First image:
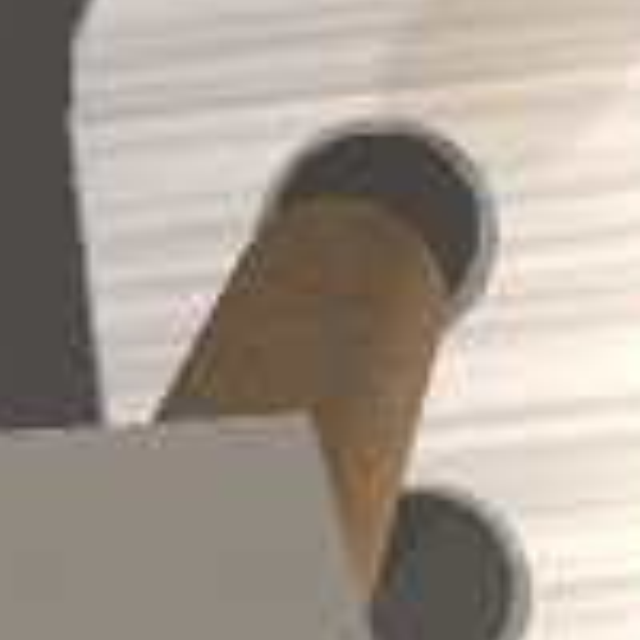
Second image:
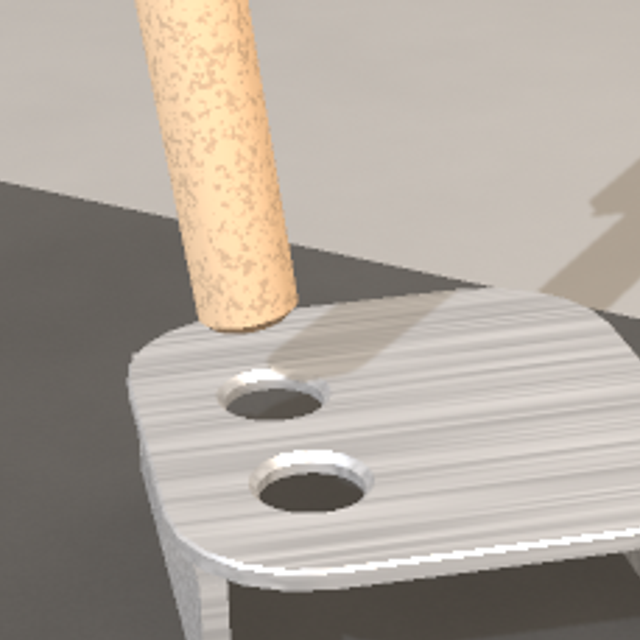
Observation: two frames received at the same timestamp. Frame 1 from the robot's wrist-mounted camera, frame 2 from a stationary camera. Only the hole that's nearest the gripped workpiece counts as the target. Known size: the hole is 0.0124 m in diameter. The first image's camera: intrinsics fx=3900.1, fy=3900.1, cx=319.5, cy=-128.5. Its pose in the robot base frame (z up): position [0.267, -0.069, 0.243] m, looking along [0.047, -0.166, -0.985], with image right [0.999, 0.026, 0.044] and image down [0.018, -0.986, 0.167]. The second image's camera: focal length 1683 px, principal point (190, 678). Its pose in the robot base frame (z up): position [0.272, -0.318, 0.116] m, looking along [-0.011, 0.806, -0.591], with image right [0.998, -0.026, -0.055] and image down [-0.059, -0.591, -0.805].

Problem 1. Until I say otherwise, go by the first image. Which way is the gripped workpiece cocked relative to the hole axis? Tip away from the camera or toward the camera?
Away

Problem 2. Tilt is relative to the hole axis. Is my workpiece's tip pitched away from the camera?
Yes.

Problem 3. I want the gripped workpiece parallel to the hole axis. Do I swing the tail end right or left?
Right
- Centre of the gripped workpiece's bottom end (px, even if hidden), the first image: (340, 298)
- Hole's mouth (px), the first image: (377, 235)
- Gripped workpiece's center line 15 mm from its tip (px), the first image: (315, 359)
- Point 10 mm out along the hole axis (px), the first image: (387, 281)
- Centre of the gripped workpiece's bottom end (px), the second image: (249, 317)
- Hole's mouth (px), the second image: (273, 393)
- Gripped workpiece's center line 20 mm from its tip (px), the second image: (219, 153)
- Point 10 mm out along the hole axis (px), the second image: (271, 318)
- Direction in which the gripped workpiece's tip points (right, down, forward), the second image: [0.19, 0.82, 0.54]
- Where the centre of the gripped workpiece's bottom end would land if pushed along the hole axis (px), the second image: (252, 398)
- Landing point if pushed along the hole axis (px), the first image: (331, 248)
